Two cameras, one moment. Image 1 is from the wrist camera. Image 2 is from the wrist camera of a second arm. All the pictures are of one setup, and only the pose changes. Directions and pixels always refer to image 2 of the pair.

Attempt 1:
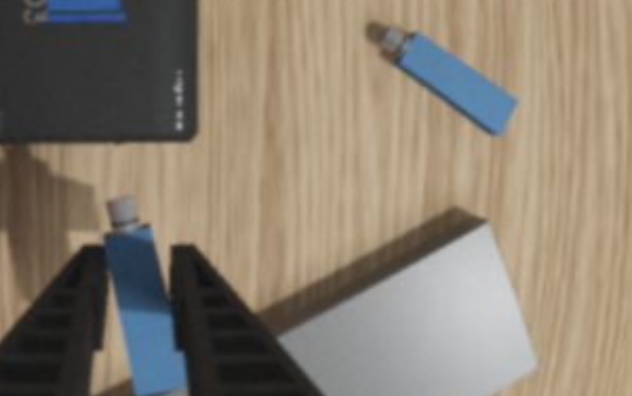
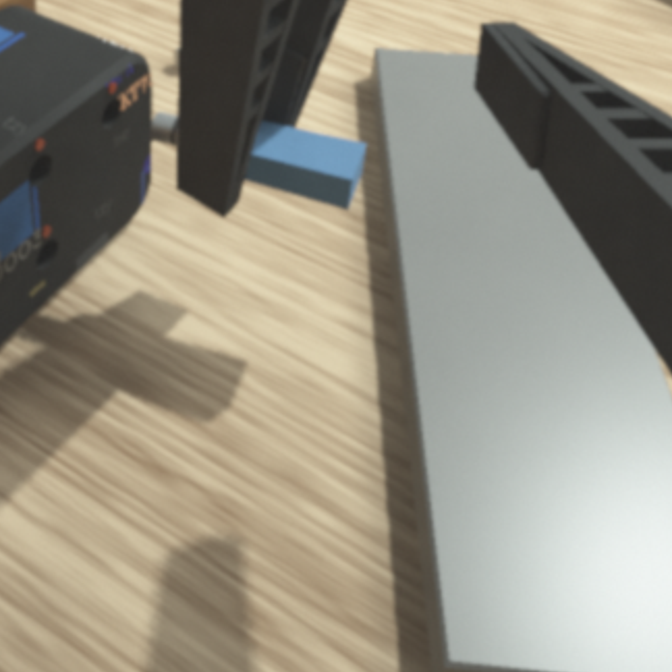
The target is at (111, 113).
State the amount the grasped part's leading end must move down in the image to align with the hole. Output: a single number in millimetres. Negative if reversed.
1
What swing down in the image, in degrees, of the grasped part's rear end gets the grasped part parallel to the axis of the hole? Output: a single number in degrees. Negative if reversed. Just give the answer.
9

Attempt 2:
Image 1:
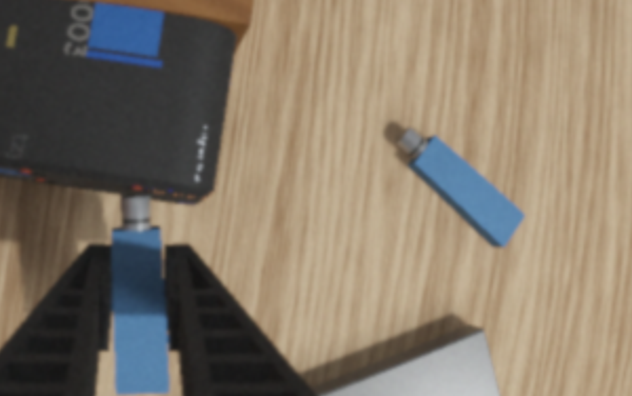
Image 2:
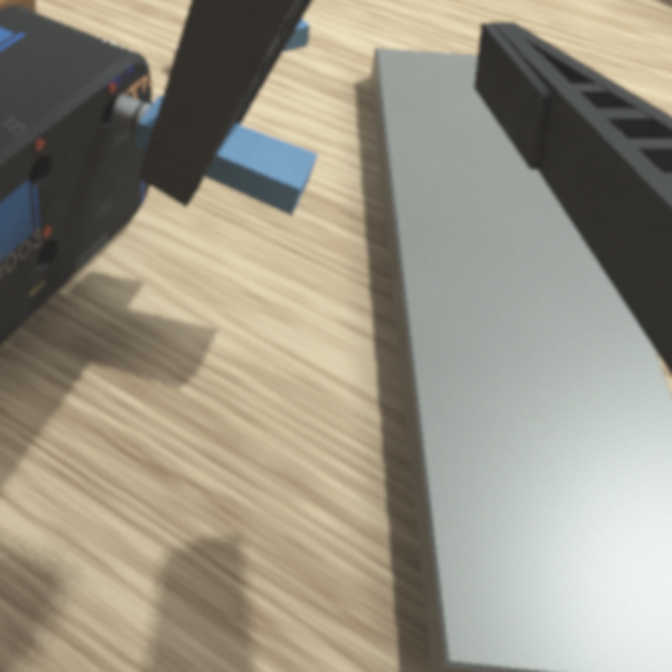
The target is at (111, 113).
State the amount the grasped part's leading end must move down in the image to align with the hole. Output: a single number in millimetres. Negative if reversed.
1

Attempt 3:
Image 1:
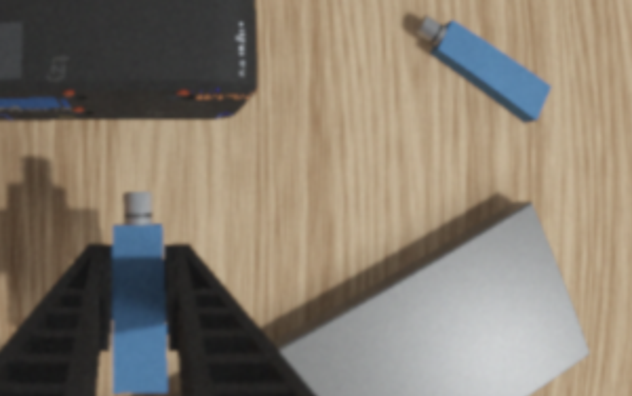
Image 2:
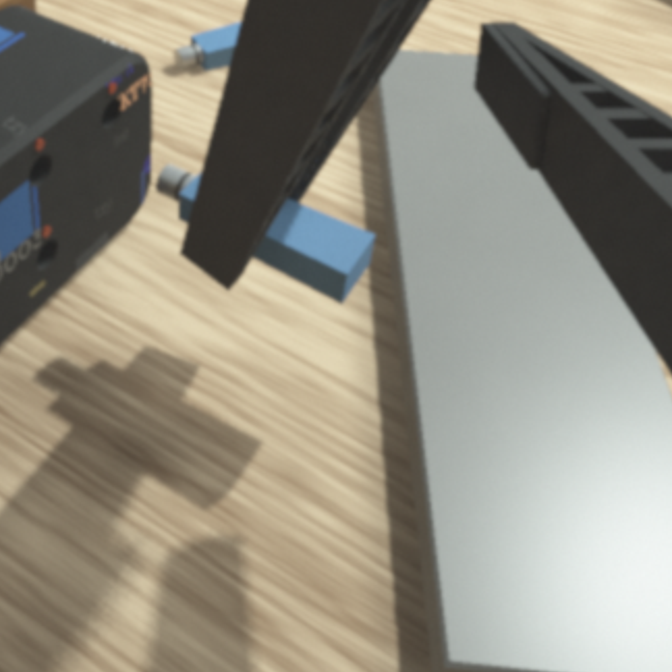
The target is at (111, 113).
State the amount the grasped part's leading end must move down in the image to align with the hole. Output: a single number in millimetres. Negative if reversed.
-7
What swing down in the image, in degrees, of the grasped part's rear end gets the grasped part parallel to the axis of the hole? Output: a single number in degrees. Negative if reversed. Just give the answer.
0

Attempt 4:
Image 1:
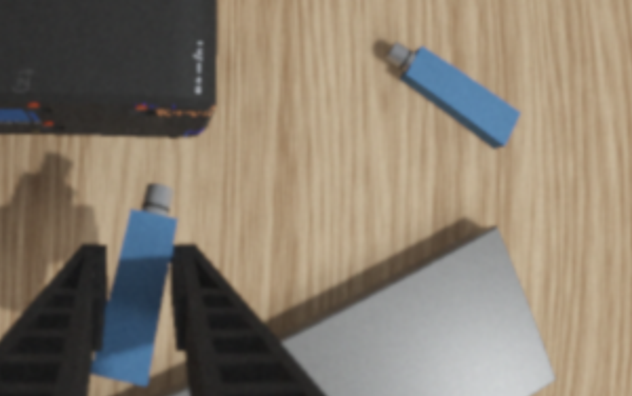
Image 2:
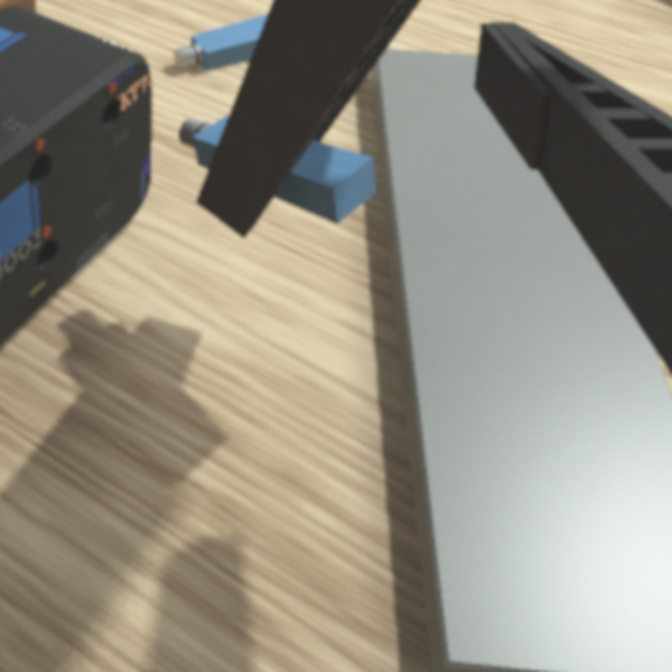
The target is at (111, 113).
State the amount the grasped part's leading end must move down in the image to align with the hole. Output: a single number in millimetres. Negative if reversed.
3
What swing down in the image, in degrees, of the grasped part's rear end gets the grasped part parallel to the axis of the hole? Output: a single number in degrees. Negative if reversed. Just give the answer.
3

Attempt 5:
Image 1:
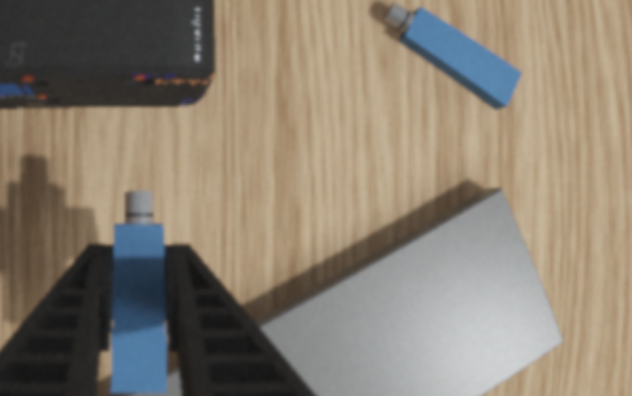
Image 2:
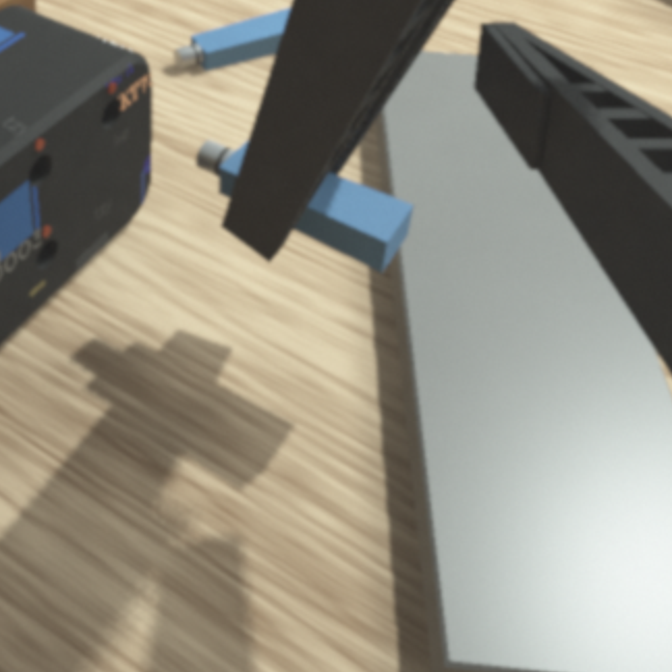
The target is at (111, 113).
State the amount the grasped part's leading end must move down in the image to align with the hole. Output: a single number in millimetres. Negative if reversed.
0
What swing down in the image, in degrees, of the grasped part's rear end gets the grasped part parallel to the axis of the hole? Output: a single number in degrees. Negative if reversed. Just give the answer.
0
